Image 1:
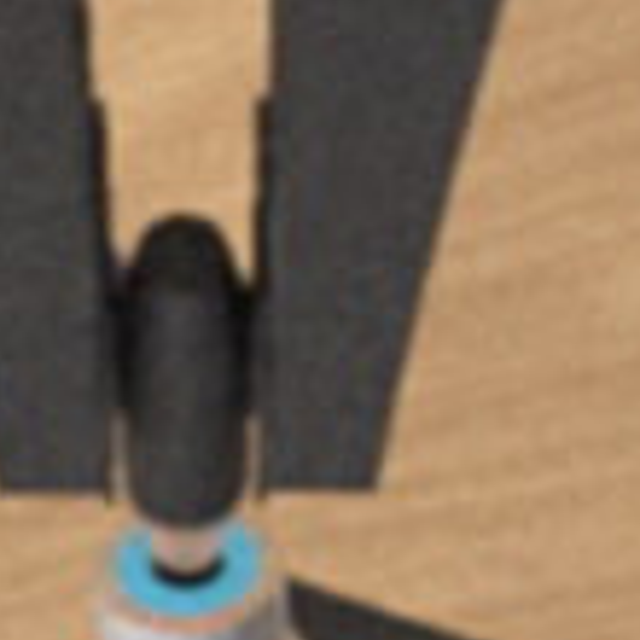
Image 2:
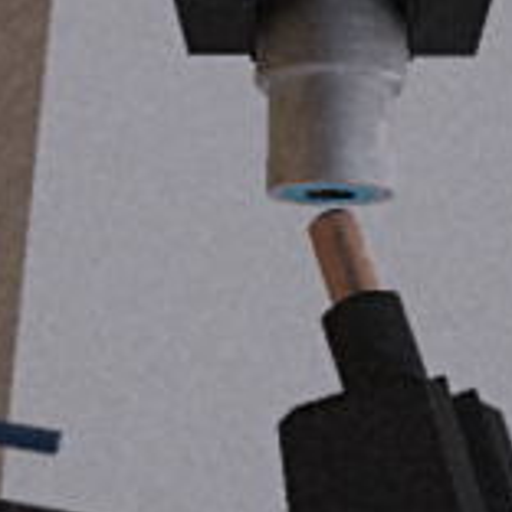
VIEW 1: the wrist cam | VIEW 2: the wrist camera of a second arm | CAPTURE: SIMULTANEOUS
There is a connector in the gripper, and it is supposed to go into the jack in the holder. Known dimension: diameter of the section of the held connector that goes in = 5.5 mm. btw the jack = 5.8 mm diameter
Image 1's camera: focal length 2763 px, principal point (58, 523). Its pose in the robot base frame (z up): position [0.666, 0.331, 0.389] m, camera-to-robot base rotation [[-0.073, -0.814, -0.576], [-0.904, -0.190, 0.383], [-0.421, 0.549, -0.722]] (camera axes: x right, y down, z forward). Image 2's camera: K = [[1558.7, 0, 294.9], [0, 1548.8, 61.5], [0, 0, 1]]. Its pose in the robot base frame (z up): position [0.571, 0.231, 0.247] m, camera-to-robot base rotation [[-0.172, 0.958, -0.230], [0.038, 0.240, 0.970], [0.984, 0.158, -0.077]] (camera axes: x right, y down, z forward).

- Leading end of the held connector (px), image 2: (329, 216)
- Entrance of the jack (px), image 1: (187, 564)
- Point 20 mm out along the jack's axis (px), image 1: (168, 360)
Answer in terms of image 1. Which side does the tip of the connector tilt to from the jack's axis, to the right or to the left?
Left
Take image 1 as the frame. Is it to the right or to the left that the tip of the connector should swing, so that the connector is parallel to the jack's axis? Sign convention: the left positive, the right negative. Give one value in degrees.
-2
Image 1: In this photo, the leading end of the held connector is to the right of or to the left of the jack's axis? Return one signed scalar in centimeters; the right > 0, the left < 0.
0.01
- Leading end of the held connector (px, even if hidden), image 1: (186, 539)
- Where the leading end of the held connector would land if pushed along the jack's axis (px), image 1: (188, 562)
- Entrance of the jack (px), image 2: (330, 194)
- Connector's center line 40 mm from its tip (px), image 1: (182, 267)
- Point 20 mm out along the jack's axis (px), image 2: (328, 379)
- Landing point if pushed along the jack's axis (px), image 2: (329, 194)
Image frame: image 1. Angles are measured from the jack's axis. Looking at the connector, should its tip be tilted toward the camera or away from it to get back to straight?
toward
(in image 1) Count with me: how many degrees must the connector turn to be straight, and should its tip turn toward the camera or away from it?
21 degrees, toward the camera.
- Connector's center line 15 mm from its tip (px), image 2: (371, 343)
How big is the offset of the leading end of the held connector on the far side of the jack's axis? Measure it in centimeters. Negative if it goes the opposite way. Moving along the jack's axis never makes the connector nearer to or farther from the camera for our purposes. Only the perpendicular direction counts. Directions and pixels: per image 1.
0.01
